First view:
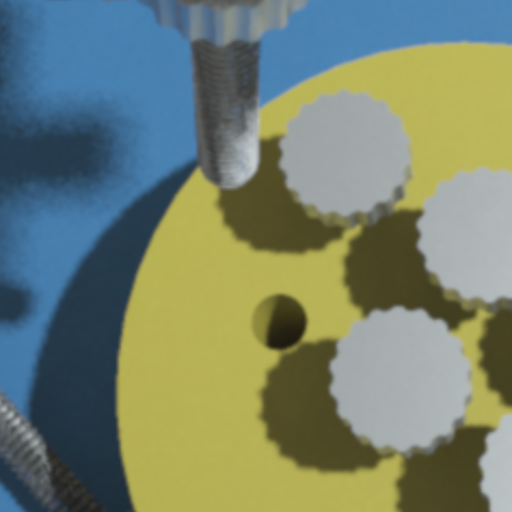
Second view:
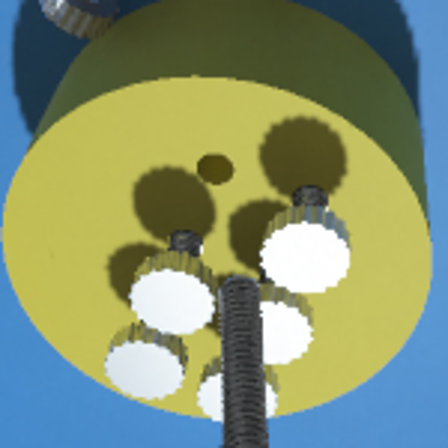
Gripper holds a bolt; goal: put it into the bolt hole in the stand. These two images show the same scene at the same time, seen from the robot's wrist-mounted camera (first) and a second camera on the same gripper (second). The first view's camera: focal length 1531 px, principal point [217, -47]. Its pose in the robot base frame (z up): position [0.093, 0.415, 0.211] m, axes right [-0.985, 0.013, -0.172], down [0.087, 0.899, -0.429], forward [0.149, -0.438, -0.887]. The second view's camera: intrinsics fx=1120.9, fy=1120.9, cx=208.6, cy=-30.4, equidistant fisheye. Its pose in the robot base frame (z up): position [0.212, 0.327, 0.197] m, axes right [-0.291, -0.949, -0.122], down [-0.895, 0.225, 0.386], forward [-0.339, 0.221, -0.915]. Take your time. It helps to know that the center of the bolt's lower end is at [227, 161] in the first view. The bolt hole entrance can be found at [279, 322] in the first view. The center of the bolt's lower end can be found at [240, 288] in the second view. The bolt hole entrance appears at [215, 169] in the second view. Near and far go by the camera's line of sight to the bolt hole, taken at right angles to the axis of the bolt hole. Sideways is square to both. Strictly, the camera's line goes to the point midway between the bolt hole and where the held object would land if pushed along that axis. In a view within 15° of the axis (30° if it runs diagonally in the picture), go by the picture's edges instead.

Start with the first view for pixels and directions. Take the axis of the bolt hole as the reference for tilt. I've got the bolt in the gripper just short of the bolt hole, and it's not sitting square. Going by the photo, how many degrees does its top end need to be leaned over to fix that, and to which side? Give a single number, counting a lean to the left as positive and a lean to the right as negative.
10°
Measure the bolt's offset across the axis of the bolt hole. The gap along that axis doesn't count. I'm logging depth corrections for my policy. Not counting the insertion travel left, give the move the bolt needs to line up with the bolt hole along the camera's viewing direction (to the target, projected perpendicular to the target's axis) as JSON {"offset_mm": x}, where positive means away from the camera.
{"offset_mm": -7.2}
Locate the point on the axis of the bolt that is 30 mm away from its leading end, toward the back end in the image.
[224, 15]
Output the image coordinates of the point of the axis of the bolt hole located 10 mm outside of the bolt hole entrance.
[266, 302]
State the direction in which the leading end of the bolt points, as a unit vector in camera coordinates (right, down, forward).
[0.01, 0.51, 0.86]
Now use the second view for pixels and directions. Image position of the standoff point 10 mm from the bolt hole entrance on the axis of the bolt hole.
[208, 201]
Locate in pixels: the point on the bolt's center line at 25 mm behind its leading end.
[245, 426]
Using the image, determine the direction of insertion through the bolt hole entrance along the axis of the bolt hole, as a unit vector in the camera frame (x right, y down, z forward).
[0.12, -0.39, 0.91]
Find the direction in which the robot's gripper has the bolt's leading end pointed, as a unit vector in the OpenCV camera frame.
[0.00, -0.50, 0.86]
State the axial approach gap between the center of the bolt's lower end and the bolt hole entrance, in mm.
35.0 mm
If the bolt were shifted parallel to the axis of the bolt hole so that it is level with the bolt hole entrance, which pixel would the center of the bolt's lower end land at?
[260, 160]
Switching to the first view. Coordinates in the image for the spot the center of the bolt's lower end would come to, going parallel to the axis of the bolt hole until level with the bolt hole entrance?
[277, 253]
